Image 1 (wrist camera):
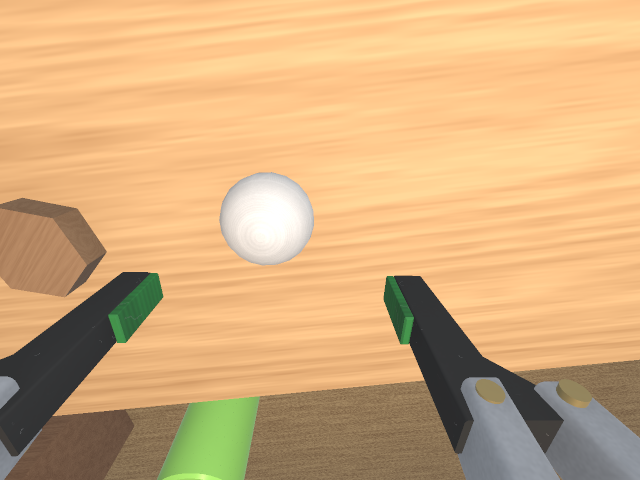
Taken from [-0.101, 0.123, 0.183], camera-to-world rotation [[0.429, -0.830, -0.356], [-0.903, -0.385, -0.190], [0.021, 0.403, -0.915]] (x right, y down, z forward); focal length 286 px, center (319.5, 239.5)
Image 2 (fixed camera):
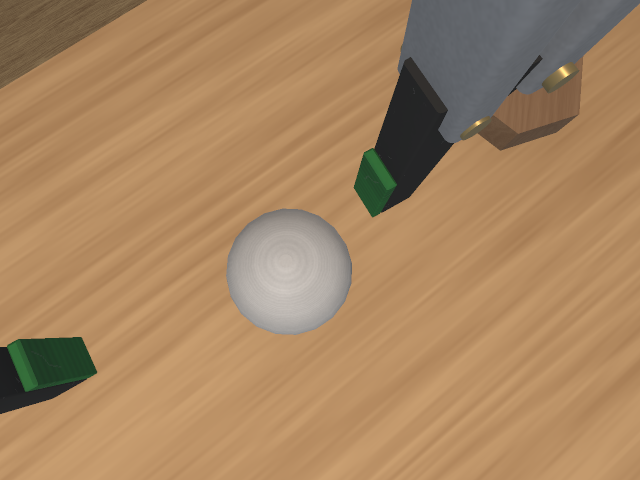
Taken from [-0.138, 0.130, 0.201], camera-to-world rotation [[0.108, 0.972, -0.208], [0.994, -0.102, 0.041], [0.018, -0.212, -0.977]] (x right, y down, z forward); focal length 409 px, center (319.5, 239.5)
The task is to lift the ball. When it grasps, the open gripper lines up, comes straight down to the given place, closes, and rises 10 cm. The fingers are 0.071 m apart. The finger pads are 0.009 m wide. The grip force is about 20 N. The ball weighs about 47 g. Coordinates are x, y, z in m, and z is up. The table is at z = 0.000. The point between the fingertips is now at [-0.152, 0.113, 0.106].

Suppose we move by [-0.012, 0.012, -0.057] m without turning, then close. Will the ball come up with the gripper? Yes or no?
No

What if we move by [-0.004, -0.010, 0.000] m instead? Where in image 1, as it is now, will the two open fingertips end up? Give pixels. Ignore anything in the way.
[189, 304] and [403, 306]

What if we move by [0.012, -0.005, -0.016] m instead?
[206, 238] and [404, 242]
